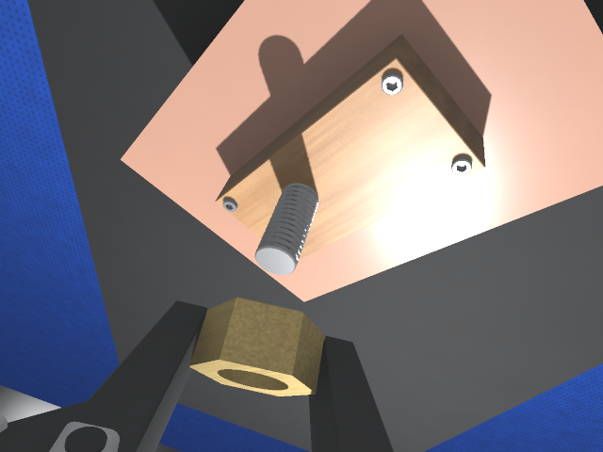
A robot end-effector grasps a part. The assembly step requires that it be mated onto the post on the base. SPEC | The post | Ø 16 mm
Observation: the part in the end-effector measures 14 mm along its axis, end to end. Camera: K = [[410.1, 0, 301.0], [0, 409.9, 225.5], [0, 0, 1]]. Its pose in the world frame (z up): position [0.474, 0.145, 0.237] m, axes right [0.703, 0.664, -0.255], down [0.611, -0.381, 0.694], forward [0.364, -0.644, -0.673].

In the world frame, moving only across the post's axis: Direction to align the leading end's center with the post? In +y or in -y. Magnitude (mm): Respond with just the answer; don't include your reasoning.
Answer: -y, 26.5 mm
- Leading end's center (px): (266,322)
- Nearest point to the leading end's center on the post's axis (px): (235,360)
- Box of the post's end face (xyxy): [255, 248, 294, 274]
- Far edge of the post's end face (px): (271,272)
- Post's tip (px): (275,261)
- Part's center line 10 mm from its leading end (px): (256,364)
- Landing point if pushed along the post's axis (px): (305,215)

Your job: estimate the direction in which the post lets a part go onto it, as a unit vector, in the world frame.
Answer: [0.00, 0.00, -1.00]

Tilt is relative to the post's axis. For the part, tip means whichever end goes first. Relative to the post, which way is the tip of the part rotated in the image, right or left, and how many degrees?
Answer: Left, 7.2 degrees
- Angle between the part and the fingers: 46.3°
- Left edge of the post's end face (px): (256,254)

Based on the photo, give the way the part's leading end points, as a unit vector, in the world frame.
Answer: [-0.19, 0.09, -0.98]

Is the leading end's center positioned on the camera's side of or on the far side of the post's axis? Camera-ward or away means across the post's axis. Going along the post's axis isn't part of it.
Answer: Camera's side

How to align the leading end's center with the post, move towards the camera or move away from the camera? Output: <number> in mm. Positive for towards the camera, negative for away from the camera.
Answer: -28.1
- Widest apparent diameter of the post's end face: 41 px
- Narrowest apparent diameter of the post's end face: 24 px

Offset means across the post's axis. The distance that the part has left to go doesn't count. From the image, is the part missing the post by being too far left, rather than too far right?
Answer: No
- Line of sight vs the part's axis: 71.7°
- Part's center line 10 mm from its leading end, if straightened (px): (252,360)
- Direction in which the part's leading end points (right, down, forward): [0.17, -0.83, 0.53]
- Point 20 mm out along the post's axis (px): (256,308)

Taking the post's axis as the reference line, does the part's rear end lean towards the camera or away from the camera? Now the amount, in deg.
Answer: Away, 9.6°
